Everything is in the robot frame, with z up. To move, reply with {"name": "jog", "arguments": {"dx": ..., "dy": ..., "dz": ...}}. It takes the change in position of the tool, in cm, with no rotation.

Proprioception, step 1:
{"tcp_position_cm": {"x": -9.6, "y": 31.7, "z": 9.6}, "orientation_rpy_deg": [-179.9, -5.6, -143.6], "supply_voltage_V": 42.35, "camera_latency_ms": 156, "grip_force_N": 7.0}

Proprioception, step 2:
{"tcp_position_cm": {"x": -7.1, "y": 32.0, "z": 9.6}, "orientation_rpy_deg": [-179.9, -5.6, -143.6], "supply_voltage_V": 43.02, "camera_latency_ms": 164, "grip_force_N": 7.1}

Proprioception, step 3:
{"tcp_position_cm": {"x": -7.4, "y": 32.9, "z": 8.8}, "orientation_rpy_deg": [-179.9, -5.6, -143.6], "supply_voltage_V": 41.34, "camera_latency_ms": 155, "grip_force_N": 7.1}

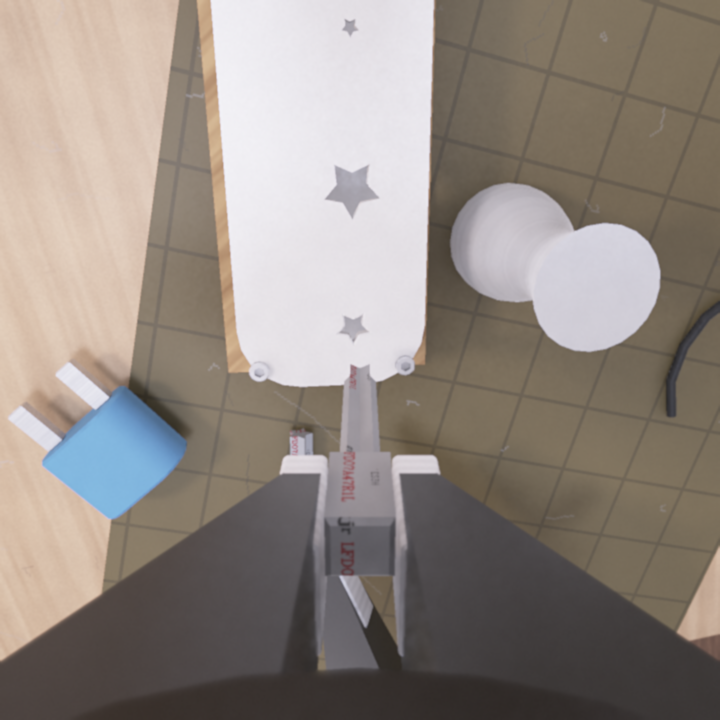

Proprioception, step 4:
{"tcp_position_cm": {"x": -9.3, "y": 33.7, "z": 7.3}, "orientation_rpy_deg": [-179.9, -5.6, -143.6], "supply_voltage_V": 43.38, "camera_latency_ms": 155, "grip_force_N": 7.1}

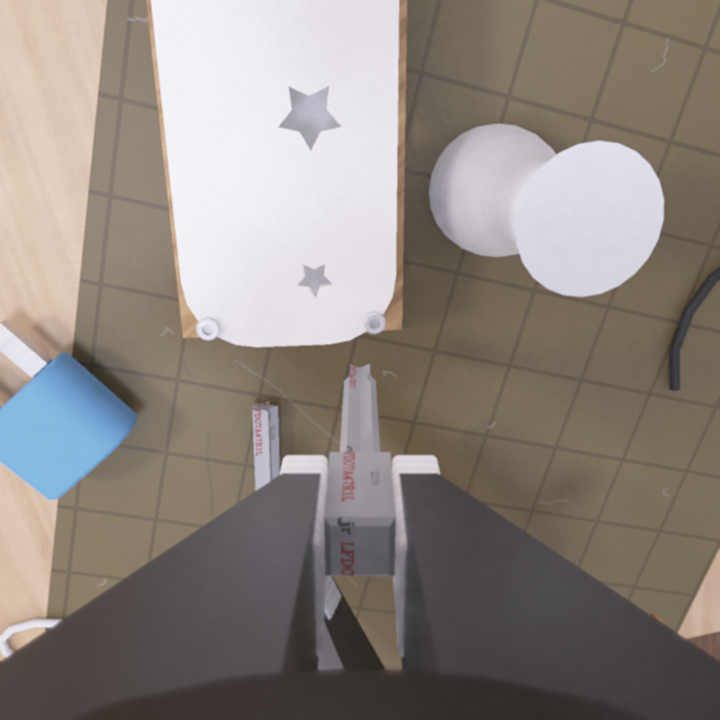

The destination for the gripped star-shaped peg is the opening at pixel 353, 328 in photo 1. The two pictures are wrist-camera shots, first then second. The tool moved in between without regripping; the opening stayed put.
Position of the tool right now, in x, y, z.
{"x": -9.3, "y": 33.7, "z": 7.3}
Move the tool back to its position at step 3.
{"name": "jog", "arguments": {"dx": 1.9, "dy": -0.8, "dz": 1.5}}
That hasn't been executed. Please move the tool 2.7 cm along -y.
{"name": "jog", "arguments": {"dx": 0.0, "dy": -2.7, "dz": 0.0}}
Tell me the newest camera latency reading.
155 ms
